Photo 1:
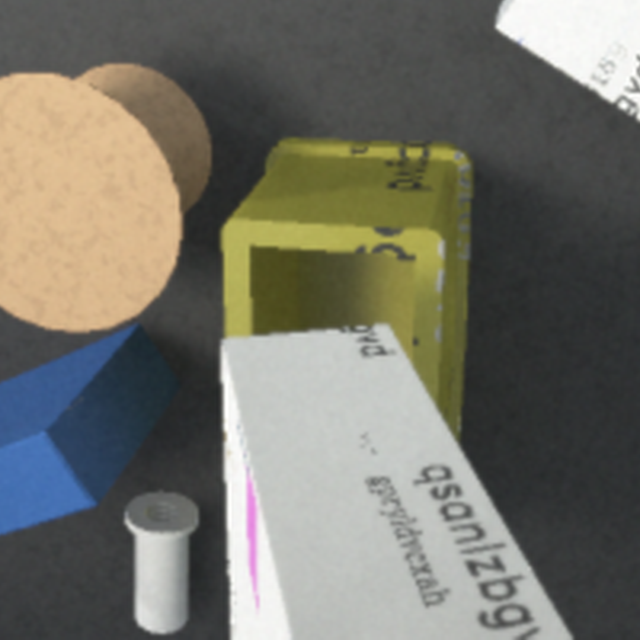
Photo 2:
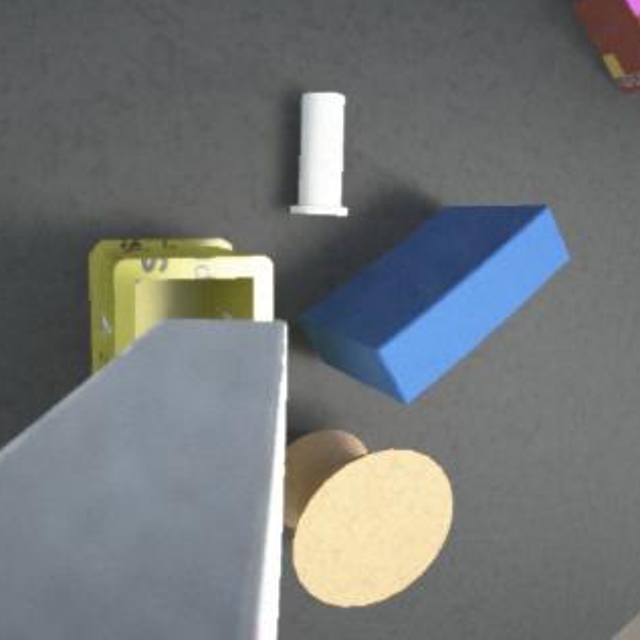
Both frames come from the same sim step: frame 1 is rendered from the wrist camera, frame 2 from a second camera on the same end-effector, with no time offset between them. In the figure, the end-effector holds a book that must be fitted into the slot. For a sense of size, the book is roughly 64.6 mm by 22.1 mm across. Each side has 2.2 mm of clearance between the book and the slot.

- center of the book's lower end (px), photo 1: (304, 522)
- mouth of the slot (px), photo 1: (329, 434)
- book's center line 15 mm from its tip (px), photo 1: (323, 585)
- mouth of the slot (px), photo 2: (196, 429)
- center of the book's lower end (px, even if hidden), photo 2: (222, 488)
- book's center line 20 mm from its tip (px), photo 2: (208, 538)
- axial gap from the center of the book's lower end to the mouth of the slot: 28.2 mm
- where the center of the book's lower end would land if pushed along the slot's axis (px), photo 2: (187, 438)
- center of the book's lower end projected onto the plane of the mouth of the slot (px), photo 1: (341, 425)
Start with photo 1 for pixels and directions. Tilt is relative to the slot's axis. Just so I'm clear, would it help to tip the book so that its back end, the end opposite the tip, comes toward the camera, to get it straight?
No
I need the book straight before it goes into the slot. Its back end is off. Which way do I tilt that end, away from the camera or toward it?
Away from the camera.
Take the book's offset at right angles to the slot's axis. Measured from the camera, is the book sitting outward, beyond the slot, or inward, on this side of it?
Inward
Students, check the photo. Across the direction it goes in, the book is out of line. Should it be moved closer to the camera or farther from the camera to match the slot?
Farther
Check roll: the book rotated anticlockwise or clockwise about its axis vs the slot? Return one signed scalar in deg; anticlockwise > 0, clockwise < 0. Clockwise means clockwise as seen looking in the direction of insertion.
0
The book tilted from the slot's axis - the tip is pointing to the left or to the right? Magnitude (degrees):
21° left
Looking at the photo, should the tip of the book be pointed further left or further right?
It should be pointed further right.
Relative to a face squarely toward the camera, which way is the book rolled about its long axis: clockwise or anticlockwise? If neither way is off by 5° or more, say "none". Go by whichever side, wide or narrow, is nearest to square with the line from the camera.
clockwise
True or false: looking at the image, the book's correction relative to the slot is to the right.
False
